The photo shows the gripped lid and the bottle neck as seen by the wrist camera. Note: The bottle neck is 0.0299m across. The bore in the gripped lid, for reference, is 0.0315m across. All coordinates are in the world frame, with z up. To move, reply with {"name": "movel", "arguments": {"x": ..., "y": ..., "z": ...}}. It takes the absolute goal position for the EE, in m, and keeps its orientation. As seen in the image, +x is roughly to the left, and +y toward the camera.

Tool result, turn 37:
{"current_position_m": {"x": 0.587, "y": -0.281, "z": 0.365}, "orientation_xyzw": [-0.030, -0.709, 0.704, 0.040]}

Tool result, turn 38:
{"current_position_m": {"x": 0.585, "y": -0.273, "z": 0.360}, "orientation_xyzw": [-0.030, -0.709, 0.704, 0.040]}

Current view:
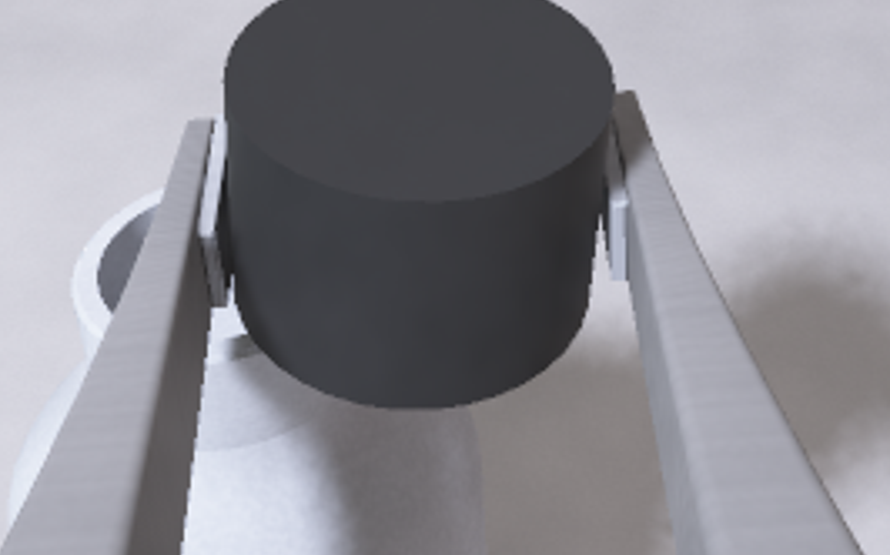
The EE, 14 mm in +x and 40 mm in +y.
{"name": "movel", "arguments": {"x": 0.599, "y": -0.233, "z": 0.360}}

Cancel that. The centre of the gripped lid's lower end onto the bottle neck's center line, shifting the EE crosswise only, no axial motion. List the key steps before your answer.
Now at {"x": 0.585, "y": -0.273, "z": 0.360}
Move by {"x": 0.020, "y": -0.012, "z": 0.000}
x: 0.585 + 0.020 = 0.605
y: -0.273 - 0.012 = -0.285
z: 0.360 + 0.000 = 0.360
Answer: {"name": "movel", "arguments": {"x": 0.605, "y": -0.285, "z": 0.360}}
